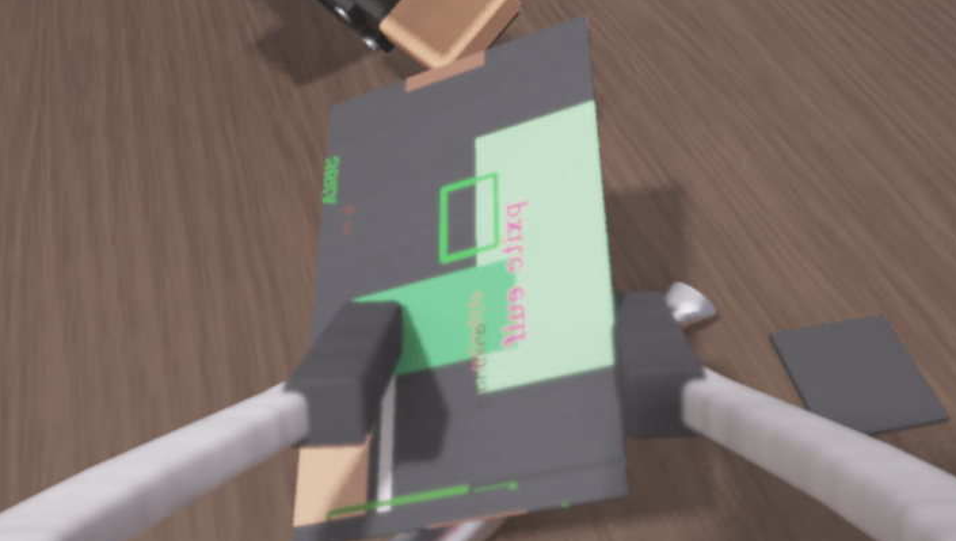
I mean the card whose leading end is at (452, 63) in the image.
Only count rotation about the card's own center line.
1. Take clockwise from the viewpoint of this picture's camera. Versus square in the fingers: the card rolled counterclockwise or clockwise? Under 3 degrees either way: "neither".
Counterclockwise

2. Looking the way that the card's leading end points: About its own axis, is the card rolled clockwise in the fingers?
No

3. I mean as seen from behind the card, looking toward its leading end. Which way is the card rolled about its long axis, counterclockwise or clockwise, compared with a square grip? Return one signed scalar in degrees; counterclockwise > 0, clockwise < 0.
24
